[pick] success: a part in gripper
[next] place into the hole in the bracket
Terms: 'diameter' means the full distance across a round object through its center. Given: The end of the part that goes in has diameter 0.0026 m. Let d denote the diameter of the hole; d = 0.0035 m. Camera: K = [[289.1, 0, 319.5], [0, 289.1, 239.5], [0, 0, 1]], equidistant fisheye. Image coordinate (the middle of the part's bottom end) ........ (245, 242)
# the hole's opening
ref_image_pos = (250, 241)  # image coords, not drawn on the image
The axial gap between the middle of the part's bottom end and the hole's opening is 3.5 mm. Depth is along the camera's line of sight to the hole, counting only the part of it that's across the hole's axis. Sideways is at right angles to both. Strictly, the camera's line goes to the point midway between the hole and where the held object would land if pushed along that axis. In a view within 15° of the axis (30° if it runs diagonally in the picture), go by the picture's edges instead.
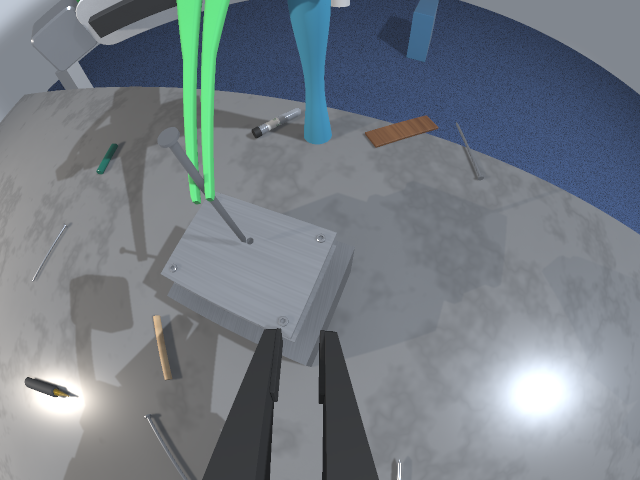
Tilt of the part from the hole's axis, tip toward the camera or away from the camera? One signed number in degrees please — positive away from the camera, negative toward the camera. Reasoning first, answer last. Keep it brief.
If it were straight, the part would be seen about 31° from end-on
It's seen about 26° from end-on
Its tail end leans 31 - 26 = 5° toward the camera, so its tip points away from the camera
Answer: 5

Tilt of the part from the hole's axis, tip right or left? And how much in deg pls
3° right

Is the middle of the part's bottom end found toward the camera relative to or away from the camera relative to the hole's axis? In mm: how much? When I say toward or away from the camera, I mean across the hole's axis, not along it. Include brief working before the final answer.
Tip at (245, 242), hole at (250, 241)
Gap along the axis ≈ 3.5 mm
Pushed straight in, it lands at (247, 245)
Its miss has a component of 2.8 px toward the camera
Scale that way ≈ 1.86 px/mm
Offset = 2.8 / 1.86 = 1.5 mm
Answer: 1.5 mm toward

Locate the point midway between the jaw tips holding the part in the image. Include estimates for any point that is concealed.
(203, 201)

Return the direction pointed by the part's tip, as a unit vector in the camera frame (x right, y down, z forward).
[0.04, 0.36, 0.93]
